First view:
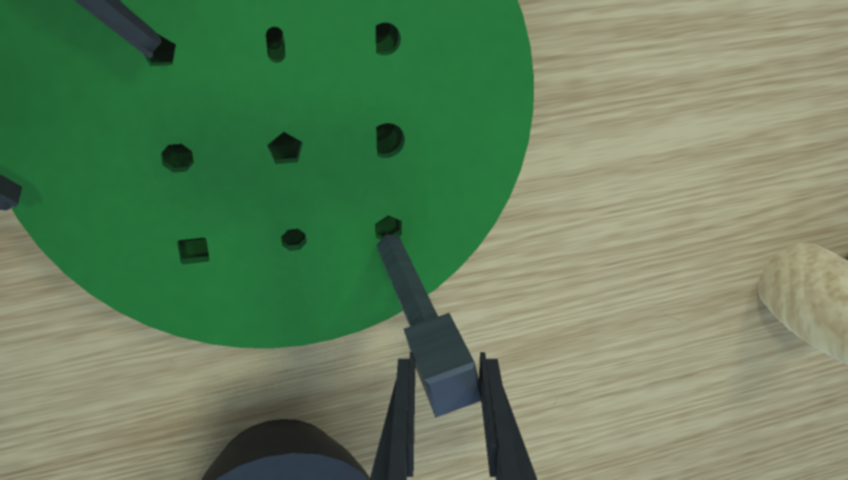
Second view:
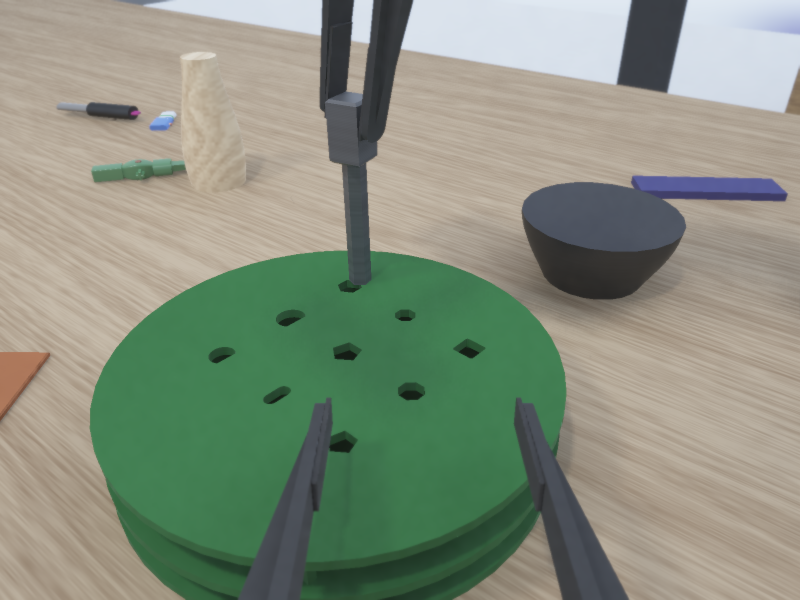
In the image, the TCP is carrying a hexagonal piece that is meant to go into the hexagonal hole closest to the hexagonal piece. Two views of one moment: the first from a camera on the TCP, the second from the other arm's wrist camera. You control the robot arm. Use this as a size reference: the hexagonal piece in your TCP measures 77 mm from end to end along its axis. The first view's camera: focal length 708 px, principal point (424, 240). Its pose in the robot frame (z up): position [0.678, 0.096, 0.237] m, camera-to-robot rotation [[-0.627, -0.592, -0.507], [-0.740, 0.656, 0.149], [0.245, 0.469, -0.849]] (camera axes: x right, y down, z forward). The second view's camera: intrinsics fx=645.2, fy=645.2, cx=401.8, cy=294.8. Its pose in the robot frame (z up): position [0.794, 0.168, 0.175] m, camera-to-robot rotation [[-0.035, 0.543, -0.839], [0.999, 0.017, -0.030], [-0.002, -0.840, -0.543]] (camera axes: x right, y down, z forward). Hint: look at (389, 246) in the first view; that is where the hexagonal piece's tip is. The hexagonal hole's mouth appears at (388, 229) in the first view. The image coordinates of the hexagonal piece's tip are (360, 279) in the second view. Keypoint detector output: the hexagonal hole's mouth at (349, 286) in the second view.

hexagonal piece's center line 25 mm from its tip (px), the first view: (406, 284)
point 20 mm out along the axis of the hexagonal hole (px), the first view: (401, 258)
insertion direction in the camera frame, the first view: [-0.24, -0.47, 0.85]
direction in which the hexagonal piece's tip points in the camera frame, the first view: [-0.25, -0.46, 0.85]
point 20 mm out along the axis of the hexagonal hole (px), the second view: (347, 243)
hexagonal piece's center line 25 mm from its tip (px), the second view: (357, 226)
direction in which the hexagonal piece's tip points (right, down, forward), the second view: [0.01, 0.84, 0.54]
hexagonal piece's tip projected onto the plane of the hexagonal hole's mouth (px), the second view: (360, 280)
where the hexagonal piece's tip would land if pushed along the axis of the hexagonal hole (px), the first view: (389, 245)
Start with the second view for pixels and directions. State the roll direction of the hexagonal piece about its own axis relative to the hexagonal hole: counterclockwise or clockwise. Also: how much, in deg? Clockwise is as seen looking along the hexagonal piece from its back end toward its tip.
counterclockwise, 14 degrees
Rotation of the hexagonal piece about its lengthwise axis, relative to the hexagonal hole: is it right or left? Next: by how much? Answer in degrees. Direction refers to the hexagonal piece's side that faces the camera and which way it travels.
right, 14 degrees
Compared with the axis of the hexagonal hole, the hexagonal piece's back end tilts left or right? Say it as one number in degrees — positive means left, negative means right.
+1
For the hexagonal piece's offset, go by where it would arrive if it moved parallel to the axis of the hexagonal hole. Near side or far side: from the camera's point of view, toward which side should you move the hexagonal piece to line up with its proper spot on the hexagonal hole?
Near side
